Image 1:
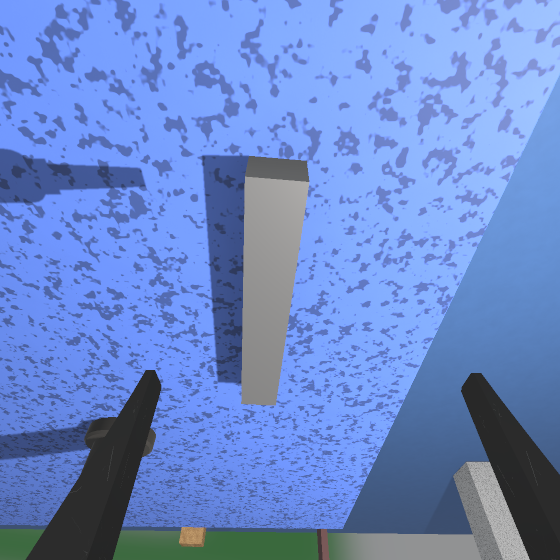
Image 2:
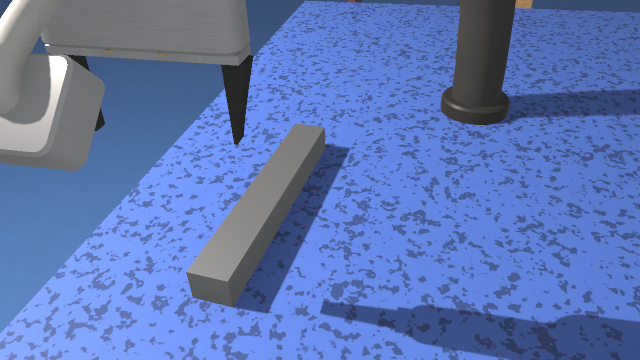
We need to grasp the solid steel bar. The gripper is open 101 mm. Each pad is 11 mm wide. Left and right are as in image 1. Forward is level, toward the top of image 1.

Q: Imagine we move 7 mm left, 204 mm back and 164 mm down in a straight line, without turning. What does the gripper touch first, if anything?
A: The table
